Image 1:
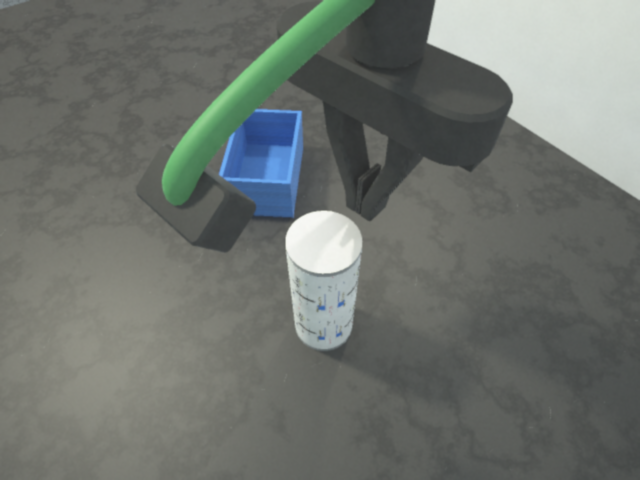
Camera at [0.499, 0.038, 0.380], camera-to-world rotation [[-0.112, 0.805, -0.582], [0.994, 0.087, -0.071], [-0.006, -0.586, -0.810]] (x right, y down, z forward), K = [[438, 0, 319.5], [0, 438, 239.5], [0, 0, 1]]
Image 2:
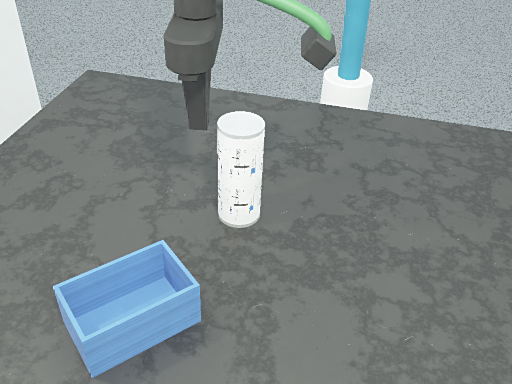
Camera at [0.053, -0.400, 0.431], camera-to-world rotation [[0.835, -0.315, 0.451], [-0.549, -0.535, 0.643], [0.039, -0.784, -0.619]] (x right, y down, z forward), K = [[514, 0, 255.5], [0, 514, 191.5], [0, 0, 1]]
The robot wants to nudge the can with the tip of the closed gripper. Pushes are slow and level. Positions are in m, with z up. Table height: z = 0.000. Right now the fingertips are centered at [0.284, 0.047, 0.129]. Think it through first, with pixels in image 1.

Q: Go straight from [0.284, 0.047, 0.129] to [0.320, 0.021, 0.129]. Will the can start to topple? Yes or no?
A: Center of mass: [323, 288]
Path: [365, 205] to [326, 241]
The push is 0.129 m up, and the edge of the base is 0.026 m past the center of mass.
Tipping takes table friction over about 0.2, and most tables have more.
Answer: Yes
